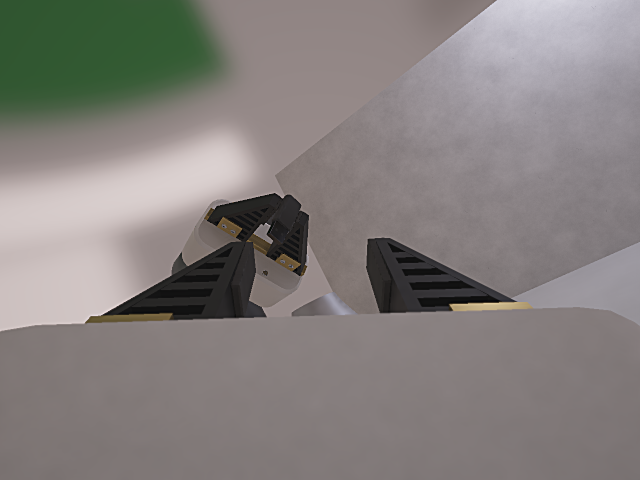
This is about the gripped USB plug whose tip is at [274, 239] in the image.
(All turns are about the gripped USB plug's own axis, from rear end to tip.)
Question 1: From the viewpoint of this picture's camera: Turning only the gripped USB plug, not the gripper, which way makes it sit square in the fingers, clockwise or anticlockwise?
Anticlockwise

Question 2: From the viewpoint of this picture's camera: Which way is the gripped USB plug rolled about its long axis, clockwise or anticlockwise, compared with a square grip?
Clockwise

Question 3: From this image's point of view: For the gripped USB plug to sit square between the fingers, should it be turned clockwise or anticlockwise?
Anticlockwise
